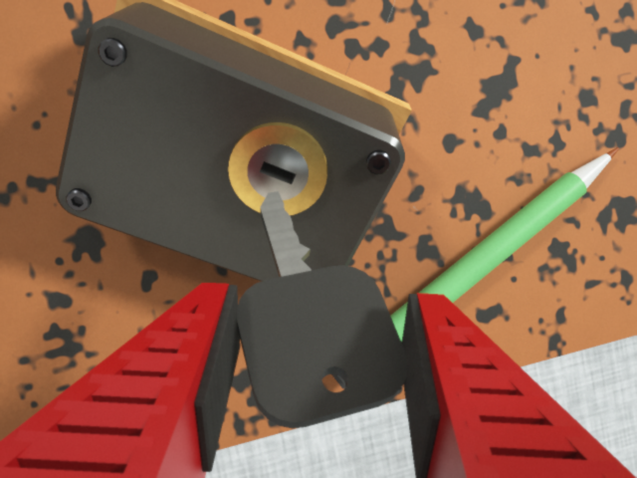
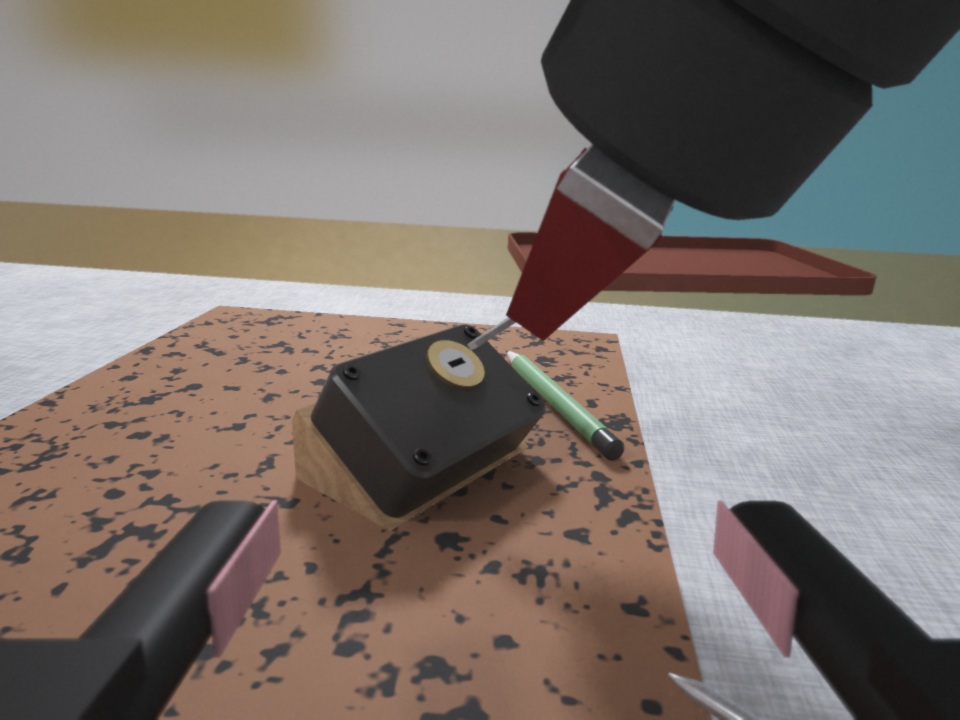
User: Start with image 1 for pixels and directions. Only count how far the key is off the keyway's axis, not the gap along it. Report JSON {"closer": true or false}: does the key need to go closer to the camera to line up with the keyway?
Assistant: {"closer": true}
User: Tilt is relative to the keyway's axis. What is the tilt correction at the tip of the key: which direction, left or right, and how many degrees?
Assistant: Right, 22°
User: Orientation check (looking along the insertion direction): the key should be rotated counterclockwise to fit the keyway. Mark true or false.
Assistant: False
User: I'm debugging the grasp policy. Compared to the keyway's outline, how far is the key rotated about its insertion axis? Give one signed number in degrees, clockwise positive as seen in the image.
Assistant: -21°
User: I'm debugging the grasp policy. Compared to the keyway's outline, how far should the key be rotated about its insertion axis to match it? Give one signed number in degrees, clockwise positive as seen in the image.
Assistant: 21°
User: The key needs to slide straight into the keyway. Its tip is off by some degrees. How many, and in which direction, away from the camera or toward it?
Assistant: 21 degrees, toward the camera.
